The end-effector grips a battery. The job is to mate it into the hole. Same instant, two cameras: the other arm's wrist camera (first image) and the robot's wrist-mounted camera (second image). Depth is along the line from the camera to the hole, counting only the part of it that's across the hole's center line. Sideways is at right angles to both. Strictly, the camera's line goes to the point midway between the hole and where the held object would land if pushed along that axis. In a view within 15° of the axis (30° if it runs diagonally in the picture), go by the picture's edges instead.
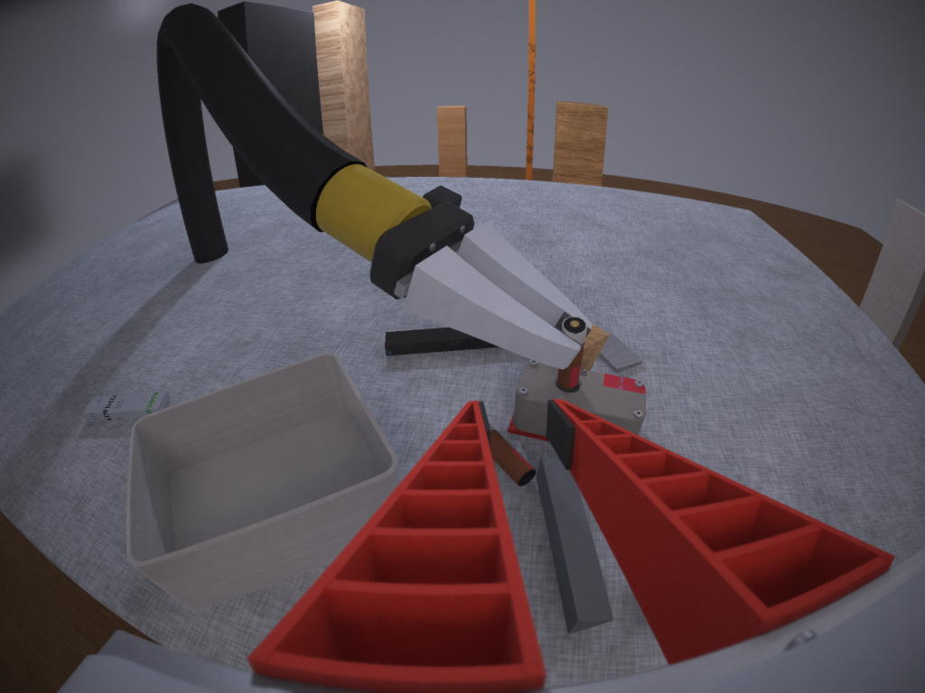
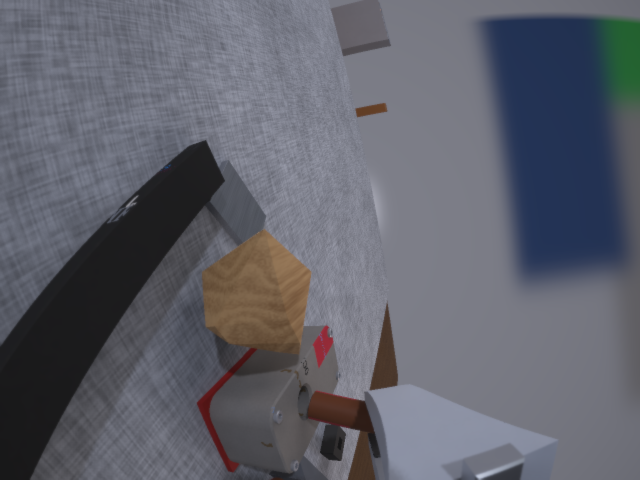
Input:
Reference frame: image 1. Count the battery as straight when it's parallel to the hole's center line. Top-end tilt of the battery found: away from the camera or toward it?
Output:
The top end is tilted 12.7° toward the camera.
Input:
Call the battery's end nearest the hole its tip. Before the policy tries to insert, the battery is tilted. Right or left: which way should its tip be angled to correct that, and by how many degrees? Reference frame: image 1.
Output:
Left, 1.7 degrees
